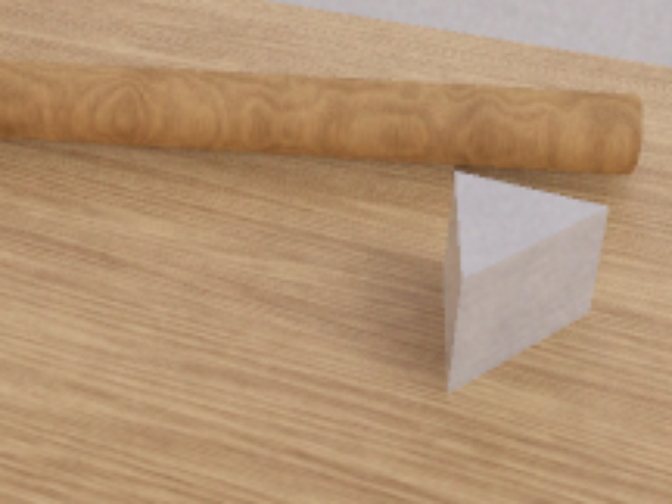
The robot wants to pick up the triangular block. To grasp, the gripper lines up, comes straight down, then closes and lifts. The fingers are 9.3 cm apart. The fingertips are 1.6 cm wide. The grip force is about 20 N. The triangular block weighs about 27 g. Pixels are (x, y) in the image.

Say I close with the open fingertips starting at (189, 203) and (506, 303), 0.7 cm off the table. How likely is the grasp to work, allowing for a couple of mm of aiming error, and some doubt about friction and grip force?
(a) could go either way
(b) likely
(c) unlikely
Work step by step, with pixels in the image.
Way in: a finger hits the triangular block at (534, 210).
Answer: c
